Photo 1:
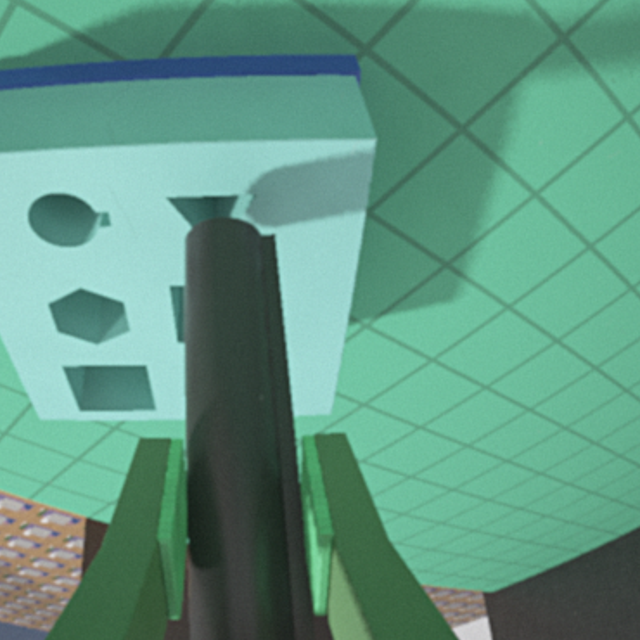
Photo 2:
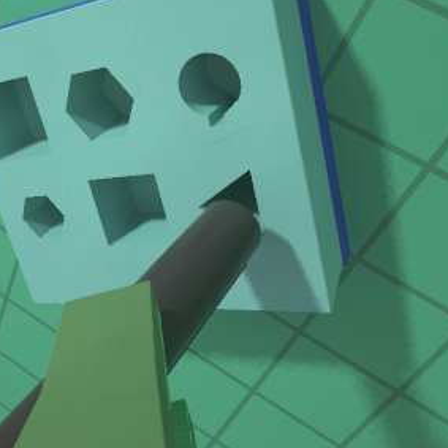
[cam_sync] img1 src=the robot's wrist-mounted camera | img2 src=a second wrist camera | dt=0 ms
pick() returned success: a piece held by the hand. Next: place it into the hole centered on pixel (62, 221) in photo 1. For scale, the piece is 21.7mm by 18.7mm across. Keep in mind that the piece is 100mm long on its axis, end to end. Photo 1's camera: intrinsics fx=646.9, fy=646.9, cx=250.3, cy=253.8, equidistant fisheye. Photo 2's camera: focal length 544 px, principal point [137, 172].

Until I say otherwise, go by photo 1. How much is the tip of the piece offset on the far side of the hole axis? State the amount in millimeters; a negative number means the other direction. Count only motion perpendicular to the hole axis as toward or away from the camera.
-9.2
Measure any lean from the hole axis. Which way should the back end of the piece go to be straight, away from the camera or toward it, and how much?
Toward the camera, 8 degrees.
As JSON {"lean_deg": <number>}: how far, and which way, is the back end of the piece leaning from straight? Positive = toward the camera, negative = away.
{"lean_deg": -8}
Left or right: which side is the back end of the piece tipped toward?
Right
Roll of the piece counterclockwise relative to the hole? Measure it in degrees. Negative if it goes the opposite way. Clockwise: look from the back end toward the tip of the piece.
0
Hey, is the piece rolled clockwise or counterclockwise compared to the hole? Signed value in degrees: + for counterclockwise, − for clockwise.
0
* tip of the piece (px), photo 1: [223, 242]
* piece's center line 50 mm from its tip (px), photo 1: [232, 442]
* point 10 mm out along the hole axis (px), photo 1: [56, 248]
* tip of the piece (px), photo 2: [231, 228]
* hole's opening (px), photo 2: [208, 85]
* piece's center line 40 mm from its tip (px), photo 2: [163, 309]
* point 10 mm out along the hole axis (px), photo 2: [197, 94]
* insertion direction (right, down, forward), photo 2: [0.42, -0.39, 0.82]
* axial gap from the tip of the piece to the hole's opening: 10.5 mm
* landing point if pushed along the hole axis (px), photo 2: [240, 212]
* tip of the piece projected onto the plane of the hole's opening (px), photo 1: [223, 213]
